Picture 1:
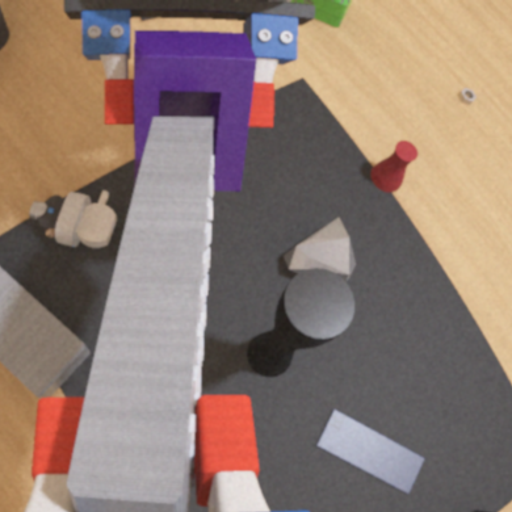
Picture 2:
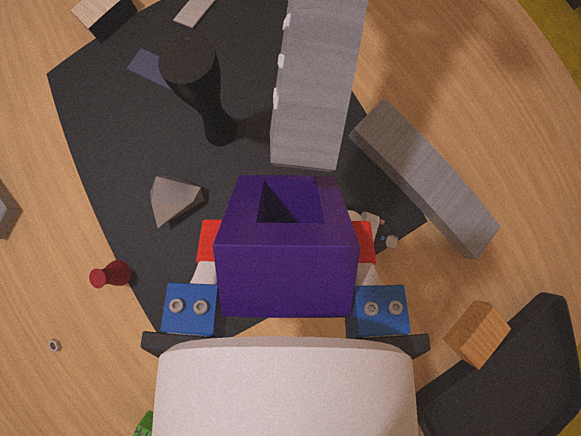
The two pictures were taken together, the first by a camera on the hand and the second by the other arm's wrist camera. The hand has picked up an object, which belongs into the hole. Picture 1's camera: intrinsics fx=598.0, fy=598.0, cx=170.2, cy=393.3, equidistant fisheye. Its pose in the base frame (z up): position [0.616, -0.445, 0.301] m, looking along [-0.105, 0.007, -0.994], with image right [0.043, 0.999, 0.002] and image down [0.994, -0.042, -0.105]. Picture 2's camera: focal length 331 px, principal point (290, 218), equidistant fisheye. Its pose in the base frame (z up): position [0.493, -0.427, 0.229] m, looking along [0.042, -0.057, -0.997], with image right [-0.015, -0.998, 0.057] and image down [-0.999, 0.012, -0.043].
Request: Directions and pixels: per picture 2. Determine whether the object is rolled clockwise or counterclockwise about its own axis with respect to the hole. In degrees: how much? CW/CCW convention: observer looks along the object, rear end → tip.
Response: Counterclockwise, 3°

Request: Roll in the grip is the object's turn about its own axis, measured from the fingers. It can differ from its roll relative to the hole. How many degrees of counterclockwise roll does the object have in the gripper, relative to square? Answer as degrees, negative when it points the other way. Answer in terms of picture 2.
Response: 3

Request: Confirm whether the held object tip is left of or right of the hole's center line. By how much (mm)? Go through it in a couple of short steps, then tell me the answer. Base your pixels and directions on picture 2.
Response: Tip at (297, 151), hole at (290, 198)
Gap along the axis ≈ 17.1 mm
Pushed straight in, it lands at (296, 198)
Its miss has a component of 6.4 px right
Scale that way ≈ 2.84 px/mm
Offset = 6.4 / 2.84 = 2.3 mm
=> Right, 2.3 mm

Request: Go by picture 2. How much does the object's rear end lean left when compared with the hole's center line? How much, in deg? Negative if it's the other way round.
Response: -7
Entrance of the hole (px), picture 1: (187, 136)
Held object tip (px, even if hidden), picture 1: (184, 160)
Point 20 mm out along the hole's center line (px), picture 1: (191, 165)
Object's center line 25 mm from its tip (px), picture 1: (178, 201)
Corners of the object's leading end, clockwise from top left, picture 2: (272, 136), (315, 141), (329, 172), (274, 165)
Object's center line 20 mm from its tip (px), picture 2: (307, 92)
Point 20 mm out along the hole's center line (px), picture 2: (291, 143)
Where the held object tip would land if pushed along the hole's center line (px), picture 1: (181, 136)
